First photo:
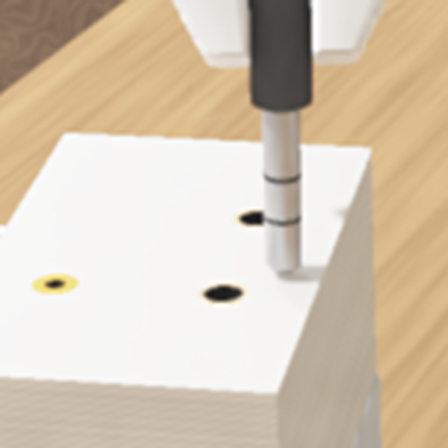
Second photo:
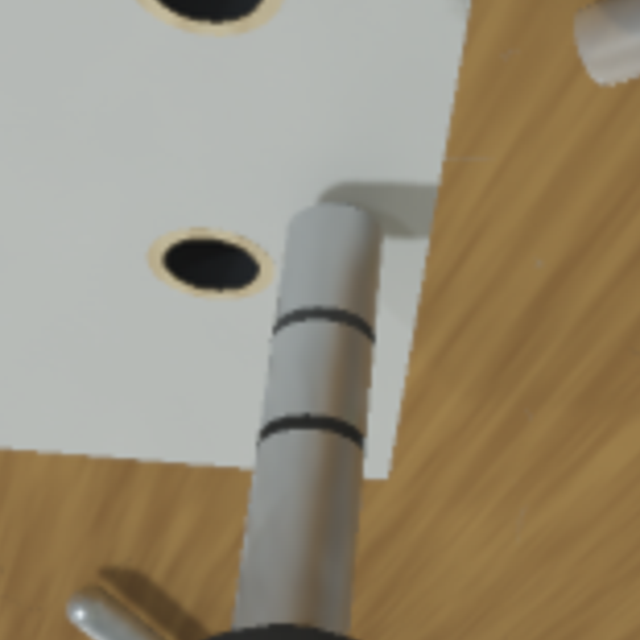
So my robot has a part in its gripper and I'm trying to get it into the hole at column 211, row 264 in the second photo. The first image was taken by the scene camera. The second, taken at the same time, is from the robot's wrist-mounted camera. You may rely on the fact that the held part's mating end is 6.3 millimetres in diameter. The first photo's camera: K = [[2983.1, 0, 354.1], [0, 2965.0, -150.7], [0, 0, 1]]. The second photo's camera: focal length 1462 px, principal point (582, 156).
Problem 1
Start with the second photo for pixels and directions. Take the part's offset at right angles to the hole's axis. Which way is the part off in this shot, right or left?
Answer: It's off to the right.
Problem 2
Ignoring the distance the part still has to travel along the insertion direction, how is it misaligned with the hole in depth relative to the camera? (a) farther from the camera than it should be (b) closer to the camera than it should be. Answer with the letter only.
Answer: b
